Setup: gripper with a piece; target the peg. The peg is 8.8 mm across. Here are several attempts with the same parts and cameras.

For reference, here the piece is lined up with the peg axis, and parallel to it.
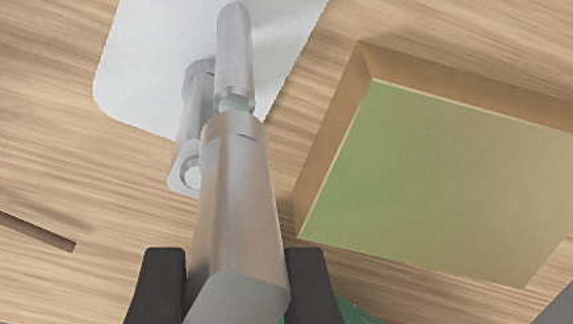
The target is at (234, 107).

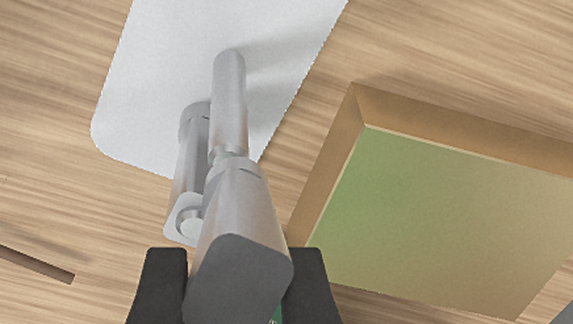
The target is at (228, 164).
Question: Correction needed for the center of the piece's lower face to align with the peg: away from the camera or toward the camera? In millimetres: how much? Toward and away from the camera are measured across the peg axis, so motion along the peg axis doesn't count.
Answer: Away, 0.3 mm
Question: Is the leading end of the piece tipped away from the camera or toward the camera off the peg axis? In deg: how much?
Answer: Away, 18.2 deg
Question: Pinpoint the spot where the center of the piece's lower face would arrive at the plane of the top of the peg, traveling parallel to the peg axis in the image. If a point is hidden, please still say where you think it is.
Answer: (236, 162)
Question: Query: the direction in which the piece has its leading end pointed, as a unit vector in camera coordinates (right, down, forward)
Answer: [0.01, -0.35, 0.94]

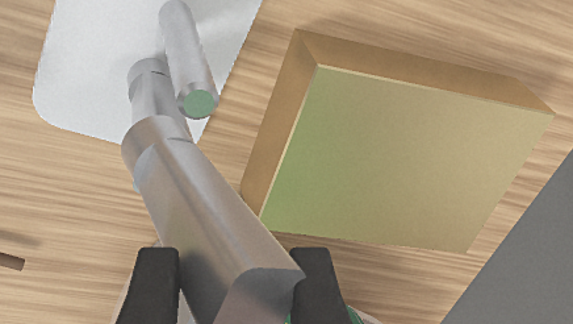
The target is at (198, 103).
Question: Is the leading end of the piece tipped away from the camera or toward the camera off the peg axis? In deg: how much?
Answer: Toward, 2.1 deg
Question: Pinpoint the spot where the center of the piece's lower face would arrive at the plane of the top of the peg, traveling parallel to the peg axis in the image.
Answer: (148, 109)
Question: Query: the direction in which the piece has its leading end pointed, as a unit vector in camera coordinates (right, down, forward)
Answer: [-0.40, -0.58, 0.71]

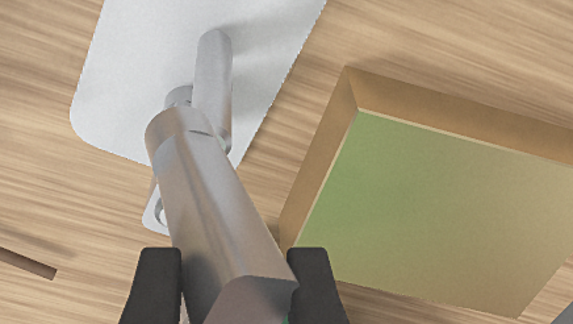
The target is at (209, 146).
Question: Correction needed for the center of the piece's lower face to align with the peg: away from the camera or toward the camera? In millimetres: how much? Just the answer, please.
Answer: Away, 3.9 mm
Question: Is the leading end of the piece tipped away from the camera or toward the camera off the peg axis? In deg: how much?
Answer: Toward, 1.3 deg
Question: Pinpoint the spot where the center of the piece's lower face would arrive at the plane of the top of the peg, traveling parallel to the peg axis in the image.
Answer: (179, 126)
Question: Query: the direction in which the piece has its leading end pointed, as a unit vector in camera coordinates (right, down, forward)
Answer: [-0.27, -0.64, 0.72]

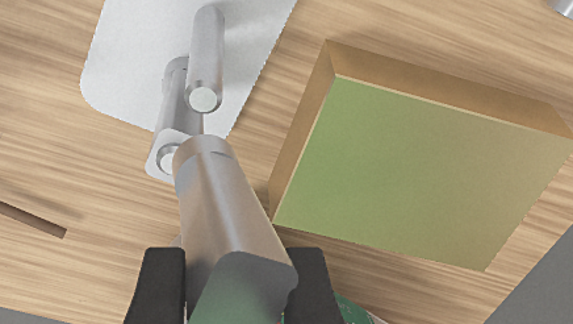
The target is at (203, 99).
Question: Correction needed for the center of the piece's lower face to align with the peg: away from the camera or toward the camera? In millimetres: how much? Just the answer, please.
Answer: Away, 0.6 mm
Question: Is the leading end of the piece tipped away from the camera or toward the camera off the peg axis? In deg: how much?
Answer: Away, 10.1 deg
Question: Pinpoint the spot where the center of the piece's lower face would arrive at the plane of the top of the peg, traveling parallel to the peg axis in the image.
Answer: (208, 98)
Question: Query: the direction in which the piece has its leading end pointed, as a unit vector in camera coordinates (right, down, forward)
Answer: [-0.15, -0.49, 0.86]

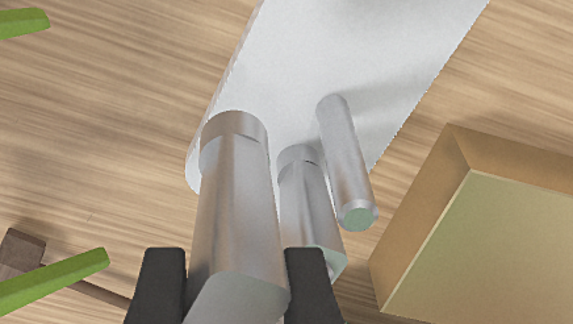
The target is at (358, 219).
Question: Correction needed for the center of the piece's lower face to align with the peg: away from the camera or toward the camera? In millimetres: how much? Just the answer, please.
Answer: Away, 23.9 mm
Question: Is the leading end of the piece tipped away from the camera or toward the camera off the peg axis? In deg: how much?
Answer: 0.0 deg
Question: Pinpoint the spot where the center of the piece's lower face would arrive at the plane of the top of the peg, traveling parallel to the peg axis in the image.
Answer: (234, 138)
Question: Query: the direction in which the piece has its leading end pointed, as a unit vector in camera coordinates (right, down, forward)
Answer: [0.00, -0.63, 0.78]

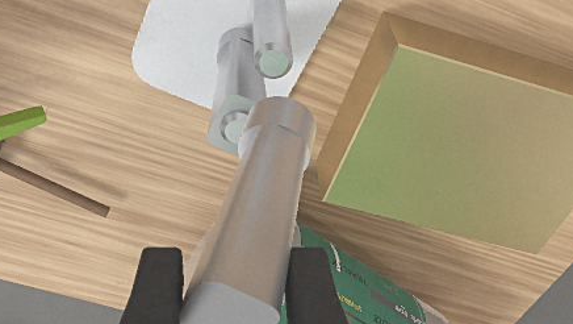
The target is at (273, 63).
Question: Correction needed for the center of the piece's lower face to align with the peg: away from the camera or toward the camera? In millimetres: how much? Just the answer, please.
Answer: Away, 1.4 mm
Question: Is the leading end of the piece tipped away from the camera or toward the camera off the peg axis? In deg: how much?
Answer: Toward, 5.4 deg
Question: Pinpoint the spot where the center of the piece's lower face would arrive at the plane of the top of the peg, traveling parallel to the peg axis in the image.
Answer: (275, 57)
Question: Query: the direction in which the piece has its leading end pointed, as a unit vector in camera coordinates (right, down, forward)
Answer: [0.23, -0.70, 0.68]

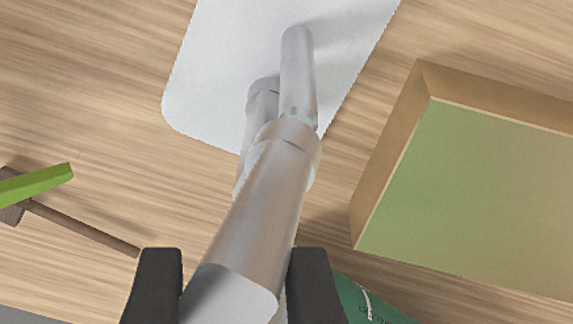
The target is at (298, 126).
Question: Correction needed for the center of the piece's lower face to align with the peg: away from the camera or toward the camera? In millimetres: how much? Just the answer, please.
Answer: Away, 6.1 mm
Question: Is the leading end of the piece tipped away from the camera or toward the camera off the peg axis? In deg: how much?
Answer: Away, 2.0 deg
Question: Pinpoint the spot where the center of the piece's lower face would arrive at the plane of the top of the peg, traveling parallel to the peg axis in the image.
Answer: (289, 101)
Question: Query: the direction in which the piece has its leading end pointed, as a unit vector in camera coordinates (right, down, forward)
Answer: [0.27, -0.58, 0.77]
